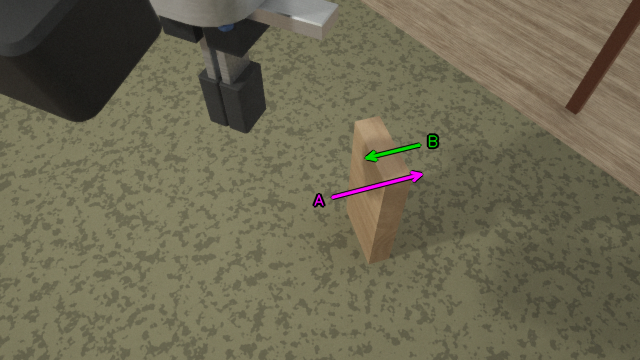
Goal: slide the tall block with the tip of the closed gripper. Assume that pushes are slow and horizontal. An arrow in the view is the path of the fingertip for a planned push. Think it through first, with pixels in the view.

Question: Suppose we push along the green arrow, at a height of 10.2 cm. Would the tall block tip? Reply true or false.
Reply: Center of mass: (373, 196)
Path: (419, 145) to (367, 157)
The push is 10.2 cm up, and the edge of the base is 0.9 cm past the center of mass.
Tipping takes table friction over about 0.1, and most tables have more.
Answer: true
